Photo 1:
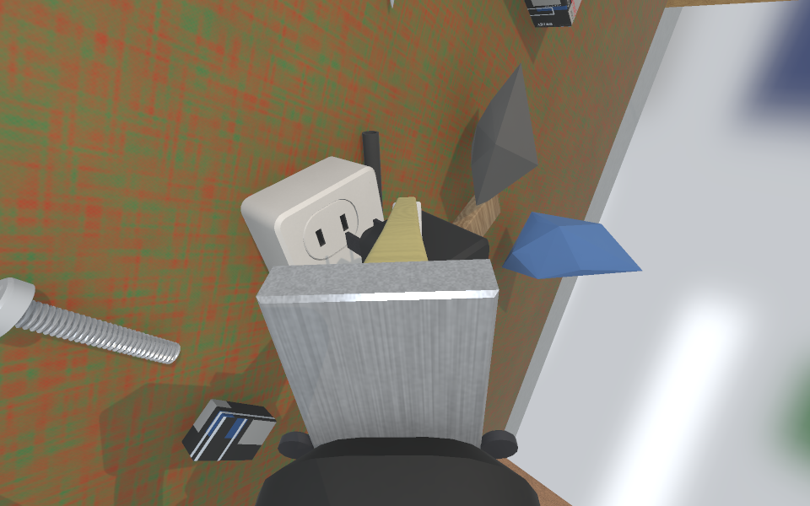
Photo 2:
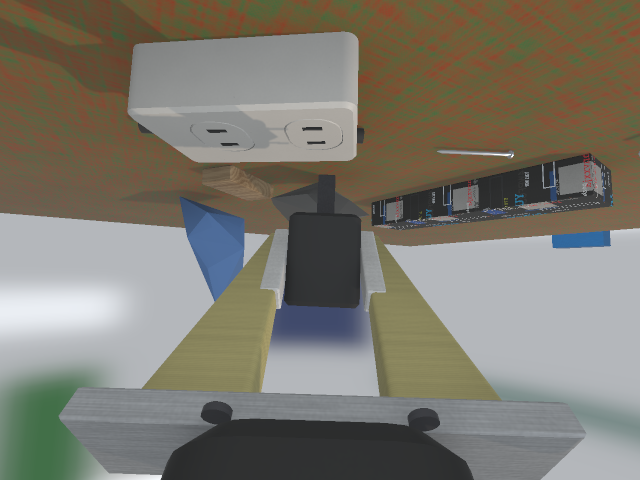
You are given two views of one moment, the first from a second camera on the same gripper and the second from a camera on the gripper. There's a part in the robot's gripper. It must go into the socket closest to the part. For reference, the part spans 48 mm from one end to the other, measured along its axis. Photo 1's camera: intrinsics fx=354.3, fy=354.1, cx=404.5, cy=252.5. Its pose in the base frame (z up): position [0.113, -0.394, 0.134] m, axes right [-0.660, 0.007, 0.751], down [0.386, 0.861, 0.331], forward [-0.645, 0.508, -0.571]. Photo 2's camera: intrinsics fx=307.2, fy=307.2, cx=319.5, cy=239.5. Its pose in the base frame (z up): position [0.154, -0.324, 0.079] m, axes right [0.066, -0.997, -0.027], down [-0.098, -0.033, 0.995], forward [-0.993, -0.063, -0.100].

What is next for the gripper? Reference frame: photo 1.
Swing the part's tail end 4 degrees toward the top of the picture and 3 degrees away from the viewer, pivoting on its leading end. Twist it 6 degrees anticlockwise, as seen from its tail end. Shift the part 4 mm toward the bottom of the picture and 4 mm away from the viewer. Then slide it straight in.
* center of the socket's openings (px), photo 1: (332, 230)
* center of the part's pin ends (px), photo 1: (361, 232)
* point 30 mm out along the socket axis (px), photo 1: (385, 254)
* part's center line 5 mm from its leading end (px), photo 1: (369, 237)
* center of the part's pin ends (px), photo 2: (326, 181)
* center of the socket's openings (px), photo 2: (314, 136)
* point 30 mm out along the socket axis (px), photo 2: (312, 210)
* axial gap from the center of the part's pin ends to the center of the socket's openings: 19 mm
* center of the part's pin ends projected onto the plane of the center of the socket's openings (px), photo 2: (328, 136)
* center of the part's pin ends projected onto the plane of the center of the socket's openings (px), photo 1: (329, 218)
